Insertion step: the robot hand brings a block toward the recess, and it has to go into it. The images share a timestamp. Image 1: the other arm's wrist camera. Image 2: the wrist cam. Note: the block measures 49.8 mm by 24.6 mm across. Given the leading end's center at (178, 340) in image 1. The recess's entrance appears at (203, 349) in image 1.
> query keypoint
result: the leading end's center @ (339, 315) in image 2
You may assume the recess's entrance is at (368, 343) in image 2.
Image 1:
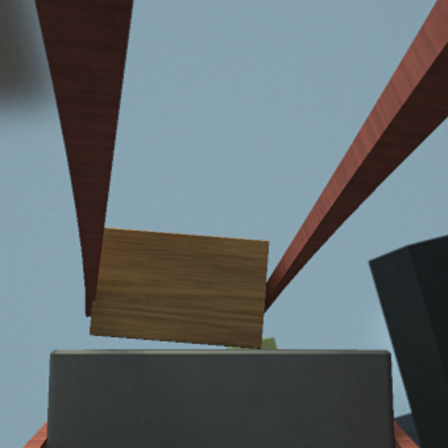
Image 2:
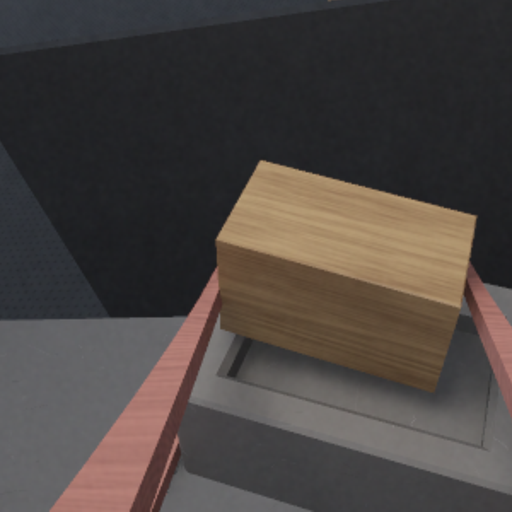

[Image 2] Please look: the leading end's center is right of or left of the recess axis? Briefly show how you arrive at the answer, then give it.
Leading end at (339, 315), recess at (368, 343)
Gap along the axis ≈ 2.7 mm
Pushed straight in, it lands at (339, 323)
Its miss has a component of 29.9 px left
Scale that way ≈ 4.24 px/mm
Offset = 29.9 / 4.24 = 7.1 mm
=> Left
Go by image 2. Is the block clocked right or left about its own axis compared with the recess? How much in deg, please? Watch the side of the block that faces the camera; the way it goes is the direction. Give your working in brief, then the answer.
Across its leading end, its midline runs from (241, 287) to (442, 345)
Matched to the recess, that would run from (241, 286) to (442, 346)
So it's rolled about 1° right
=> Right, 1°
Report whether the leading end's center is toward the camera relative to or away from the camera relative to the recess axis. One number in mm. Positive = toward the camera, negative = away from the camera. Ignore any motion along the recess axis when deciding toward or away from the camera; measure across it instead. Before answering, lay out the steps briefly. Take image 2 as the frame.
Image 2: leading end at (339, 315), recess at (368, 343)
Image 1: leading end at (178, 340), recess at (203, 349)
Let g be the gap along the axis, d the offset away from image 2's camera, and s the offset to the right in image 2
s ≈ -7.1 mm
In image 2 it looks 5.7 mm out along the axis: 0.59 g + 0.8 d + 0.03 s = 5.7
In image 1 it looks 2.8 mm out along the axis: 1.0 g = 2.8
Solving: g = 2.8 mm, d = 5.3 mm
=> -5.3
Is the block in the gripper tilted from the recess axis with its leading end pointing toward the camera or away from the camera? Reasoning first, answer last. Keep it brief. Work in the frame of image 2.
If it were straight, the block would be seen about 38° from end-on
It's seen about 34° from end-on
Its tail end leans 38 - 34 = 4° toward the camera, so its leading end points away from the camera
=> Away
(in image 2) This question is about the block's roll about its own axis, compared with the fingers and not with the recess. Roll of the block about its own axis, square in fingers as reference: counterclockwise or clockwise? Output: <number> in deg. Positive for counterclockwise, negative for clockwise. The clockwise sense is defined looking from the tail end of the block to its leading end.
-16
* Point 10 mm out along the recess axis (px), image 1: (203, 316)
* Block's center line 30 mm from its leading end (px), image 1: (186, 245)
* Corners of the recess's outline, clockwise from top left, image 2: (277, 266), (499, 318), (484, 441), (225, 371)
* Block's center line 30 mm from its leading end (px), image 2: (351, 232)
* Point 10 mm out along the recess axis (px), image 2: (370, 315)
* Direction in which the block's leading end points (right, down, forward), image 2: [-0.09, 0.78, 0.62]
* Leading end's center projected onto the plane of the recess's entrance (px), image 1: (178, 349)
